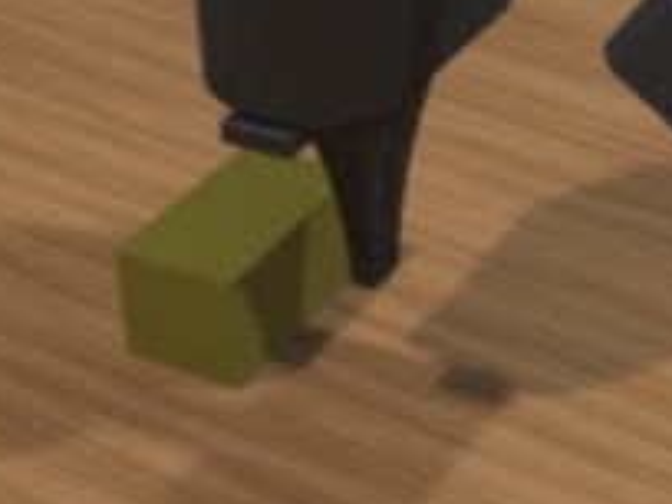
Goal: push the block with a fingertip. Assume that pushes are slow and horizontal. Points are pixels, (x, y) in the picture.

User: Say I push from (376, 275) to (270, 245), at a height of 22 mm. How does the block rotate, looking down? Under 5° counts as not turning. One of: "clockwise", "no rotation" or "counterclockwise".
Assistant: no rotation

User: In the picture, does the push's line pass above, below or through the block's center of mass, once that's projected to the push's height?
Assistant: Through it

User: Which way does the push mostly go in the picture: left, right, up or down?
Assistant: left
